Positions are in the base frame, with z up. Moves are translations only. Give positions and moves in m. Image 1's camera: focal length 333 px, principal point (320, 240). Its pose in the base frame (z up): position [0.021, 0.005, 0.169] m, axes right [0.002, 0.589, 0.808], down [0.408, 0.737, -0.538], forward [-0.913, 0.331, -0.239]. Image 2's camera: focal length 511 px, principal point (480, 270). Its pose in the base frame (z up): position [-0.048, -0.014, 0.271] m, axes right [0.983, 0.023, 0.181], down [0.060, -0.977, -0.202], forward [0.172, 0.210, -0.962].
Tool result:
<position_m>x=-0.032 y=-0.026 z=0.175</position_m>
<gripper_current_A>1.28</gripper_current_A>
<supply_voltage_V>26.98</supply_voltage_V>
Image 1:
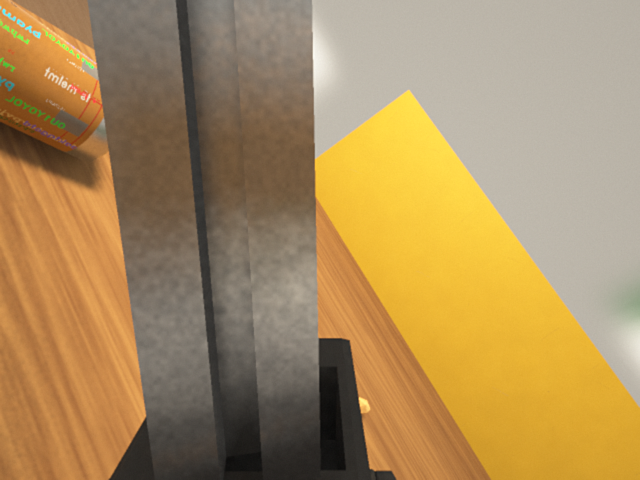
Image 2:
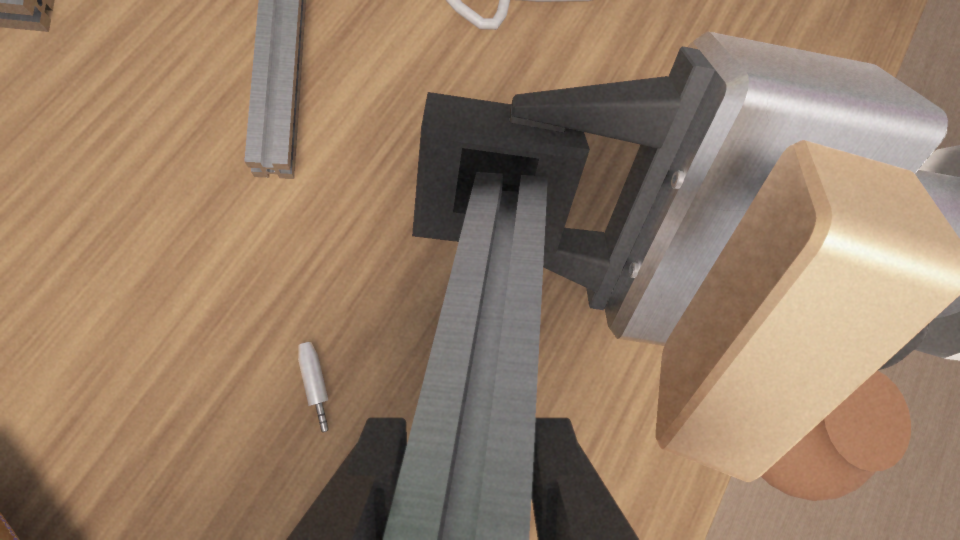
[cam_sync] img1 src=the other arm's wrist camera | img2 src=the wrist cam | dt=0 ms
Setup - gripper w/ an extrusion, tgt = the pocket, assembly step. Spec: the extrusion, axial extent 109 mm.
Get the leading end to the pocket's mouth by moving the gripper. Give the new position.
x=-0.037 y=-0.022 z=0.177
